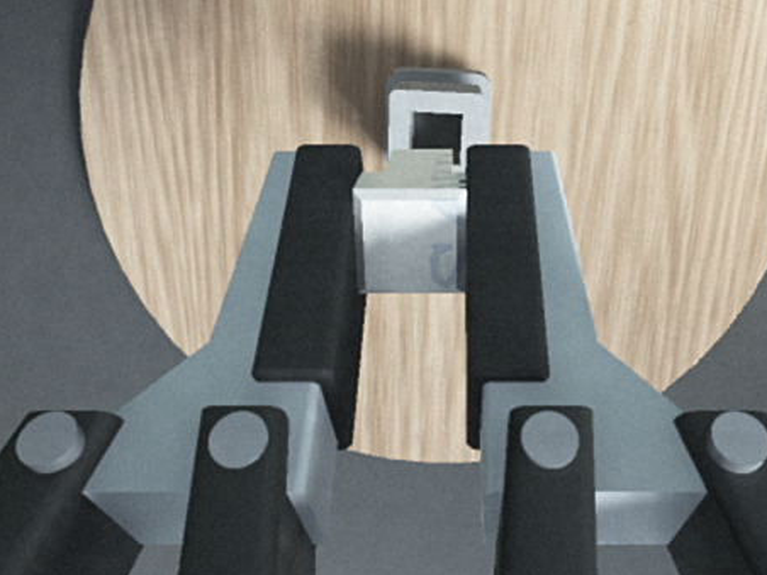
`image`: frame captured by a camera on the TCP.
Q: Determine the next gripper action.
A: Twist the held square piece 3° clockwise, as seen from its rear end. Shift the held square piece 1.0 mm to the right. Then push it straight in.
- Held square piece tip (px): (422, 177)
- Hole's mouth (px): (435, 138)
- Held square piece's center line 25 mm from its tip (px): (412, 233)
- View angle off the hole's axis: 11°
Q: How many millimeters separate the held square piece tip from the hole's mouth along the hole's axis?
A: Hard to tell when looking along the axis: roughly 22 to 36 mm. A look from the side would settle it.
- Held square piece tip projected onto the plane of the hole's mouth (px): (430, 139)
